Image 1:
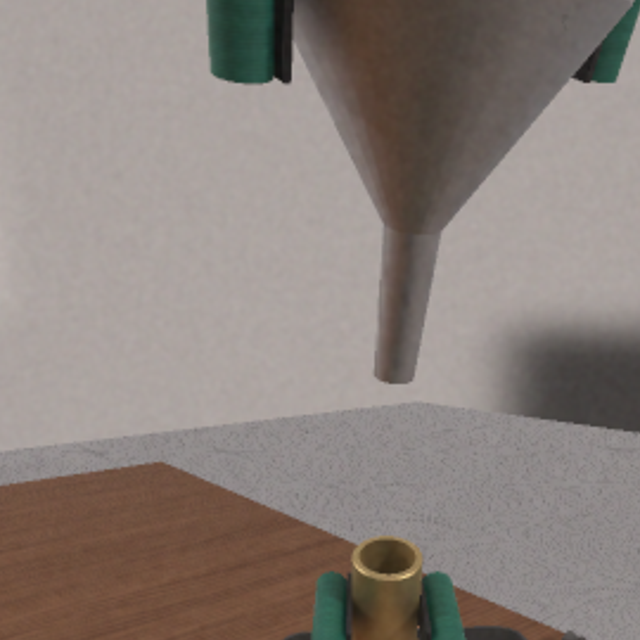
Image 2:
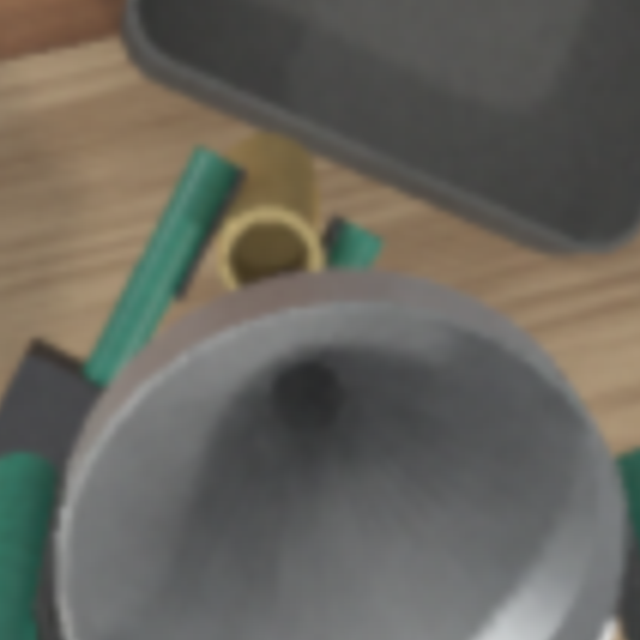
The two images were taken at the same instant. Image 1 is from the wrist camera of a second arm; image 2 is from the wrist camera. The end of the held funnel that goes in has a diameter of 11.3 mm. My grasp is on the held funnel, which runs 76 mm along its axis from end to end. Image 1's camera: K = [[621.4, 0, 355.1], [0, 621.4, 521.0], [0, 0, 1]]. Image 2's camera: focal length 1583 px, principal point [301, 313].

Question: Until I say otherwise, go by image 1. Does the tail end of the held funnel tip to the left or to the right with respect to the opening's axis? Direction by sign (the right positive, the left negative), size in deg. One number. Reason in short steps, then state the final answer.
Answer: Tip at [393, 375]
50 mm back along its center line: [427, 107]
If it were straight, that would be at [403, 105]
The difference has a component of 24.0 px to the right
At about 5.72 px/mm, that's 24.0 / 5.72 = 4.2 mm
Its tail end leans asin(4.2 / 50) = 5° that way, so its tip points to the left
Answer: +5
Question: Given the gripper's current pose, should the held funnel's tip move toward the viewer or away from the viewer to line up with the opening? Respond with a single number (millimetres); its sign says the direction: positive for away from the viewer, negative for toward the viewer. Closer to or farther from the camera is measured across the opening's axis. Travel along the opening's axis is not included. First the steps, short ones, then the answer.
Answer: Image 1: tip at [393, 375], opening at [387, 556]
Image 2: tip at [288, 314], opening at [269, 260]
Let g be the gap along the axis, d the offset away from image 1's camera, and s the offset to the right in image 1
s ≈ -0.1 mm
In image 1 it looks 40.2 mm out along the axis: 0.78 g + 0.62 d = 40.2
In image 2 it looks 8.0 mm out along the axis: 0.25 g - 0.81 d + 0.53 s = 8.0
Solving: g = 47.7 mm, d = 4.8 mm
Answer: -4.8
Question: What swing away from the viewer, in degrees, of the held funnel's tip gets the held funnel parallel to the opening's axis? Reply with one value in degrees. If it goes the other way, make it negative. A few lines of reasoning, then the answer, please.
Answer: If it were straight, the held funnel would be seen about 68° from end-on
It's seen about 67° from end-on
Its tail end leans 68 - 67 = 1° toward the viewer, so its tip points away from the viewer
Answer: -1
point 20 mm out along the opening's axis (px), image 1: [389, 491]
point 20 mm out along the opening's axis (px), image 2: [270, 291]
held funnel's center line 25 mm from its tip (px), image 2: [303, 380]
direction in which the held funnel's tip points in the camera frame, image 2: [-0.09, -0.35, 0.93]
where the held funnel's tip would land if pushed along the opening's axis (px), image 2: [283, 237]
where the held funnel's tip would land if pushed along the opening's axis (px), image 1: [387, 544]
